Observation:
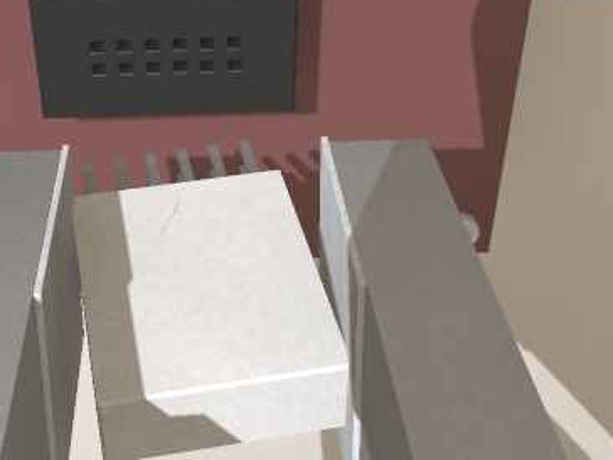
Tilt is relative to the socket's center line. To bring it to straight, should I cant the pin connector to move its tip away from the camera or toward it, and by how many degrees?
Tip toward the camera, 2°
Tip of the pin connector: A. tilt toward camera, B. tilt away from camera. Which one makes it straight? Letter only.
A
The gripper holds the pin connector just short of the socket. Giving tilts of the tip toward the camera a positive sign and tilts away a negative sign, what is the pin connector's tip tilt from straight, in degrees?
-2°
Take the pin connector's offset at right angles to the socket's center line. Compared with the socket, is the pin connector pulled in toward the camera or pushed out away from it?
Pulled in
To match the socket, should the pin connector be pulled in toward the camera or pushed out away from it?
Pushed out
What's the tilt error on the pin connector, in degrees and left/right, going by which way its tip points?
9° left
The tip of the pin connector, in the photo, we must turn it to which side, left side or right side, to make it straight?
right
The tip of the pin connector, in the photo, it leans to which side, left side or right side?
left
